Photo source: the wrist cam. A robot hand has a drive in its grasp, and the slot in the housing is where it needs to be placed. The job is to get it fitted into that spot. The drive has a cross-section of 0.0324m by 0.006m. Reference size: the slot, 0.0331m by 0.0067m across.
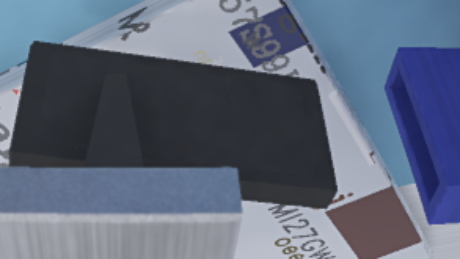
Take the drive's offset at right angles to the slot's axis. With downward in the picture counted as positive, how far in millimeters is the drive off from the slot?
+2 mm
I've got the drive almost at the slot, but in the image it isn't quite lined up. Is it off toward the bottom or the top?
bottom
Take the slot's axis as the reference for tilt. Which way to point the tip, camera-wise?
Toward the camera.
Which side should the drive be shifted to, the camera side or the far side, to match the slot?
The camera side, 4 mm.
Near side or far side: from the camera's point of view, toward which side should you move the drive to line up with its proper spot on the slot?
Near side
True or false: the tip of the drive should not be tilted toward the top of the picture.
False
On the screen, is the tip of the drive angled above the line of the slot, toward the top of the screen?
No
